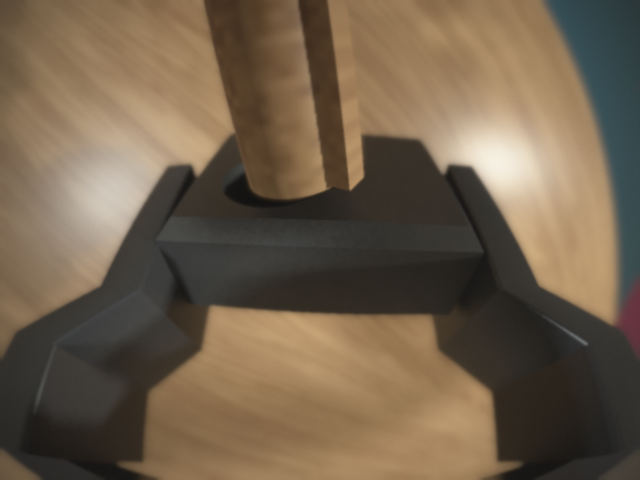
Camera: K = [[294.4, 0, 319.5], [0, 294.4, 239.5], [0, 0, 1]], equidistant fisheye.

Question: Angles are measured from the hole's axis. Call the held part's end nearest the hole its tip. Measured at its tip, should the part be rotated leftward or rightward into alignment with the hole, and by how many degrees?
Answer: Leftward, 8°

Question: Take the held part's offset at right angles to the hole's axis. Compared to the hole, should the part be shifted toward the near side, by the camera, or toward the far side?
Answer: Toward the far side, 3.2 mm.

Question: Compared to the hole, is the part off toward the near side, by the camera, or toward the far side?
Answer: Toward the near side, 3.2 mm.

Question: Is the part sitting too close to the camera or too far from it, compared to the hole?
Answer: Too close

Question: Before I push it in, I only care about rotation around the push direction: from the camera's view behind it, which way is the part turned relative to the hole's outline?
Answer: Clockwise

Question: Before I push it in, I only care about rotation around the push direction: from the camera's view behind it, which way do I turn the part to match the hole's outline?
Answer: Counterclockwise

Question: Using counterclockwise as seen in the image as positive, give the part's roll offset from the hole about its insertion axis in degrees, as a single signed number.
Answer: -31

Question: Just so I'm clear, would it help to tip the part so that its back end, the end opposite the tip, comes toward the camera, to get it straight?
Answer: Yes

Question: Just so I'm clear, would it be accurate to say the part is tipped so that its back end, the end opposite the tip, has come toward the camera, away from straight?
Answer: No

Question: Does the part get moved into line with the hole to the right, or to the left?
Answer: left

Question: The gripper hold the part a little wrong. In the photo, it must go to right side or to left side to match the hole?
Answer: Left side
